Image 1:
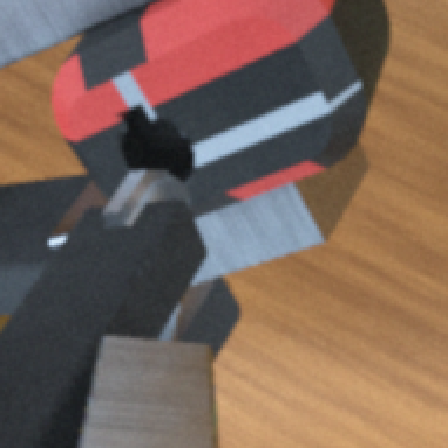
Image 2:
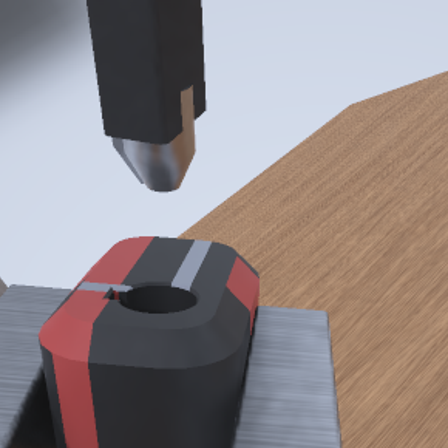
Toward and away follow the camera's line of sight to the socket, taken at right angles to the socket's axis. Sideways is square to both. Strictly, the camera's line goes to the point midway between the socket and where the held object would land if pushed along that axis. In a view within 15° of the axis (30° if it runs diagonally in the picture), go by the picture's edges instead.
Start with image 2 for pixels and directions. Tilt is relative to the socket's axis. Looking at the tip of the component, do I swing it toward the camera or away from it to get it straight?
Toward

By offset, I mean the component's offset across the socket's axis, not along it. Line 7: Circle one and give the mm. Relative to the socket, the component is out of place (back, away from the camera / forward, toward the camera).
Back, away from the camera, 4.6 mm

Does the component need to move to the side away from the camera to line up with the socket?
No

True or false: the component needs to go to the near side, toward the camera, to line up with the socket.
True

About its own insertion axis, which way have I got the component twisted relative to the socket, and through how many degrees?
Clockwise, through 11 degrees.

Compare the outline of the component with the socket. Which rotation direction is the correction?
Counterclockwise

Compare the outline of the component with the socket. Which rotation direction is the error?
Clockwise

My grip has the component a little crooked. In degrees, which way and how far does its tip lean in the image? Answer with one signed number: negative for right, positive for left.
-2°

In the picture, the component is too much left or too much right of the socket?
Too much right

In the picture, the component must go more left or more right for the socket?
More left
